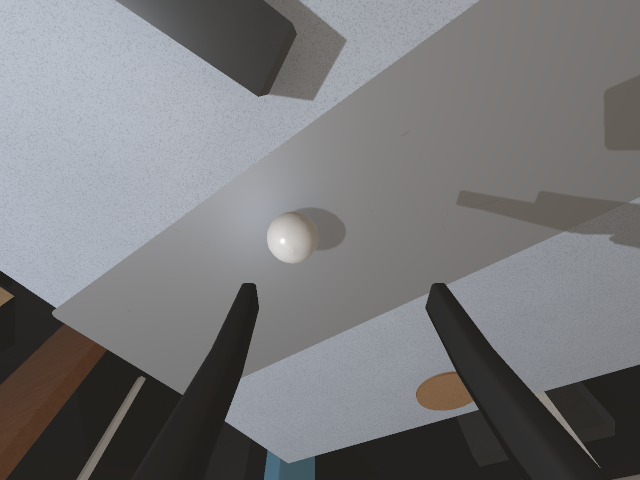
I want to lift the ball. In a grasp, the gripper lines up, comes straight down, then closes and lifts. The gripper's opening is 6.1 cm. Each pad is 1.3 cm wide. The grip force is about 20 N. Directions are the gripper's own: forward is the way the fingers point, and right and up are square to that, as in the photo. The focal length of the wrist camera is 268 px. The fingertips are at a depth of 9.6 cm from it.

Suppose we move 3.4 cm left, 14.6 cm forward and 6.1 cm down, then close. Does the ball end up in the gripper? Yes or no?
Yes
